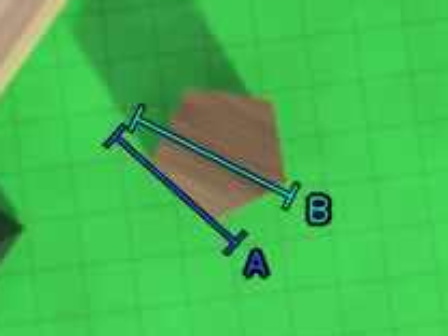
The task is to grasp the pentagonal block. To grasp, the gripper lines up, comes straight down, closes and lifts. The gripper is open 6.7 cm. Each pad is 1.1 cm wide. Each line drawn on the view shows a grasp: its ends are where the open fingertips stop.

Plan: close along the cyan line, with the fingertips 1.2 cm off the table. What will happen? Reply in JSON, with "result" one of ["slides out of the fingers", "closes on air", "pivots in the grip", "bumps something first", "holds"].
{"result": "holds"}
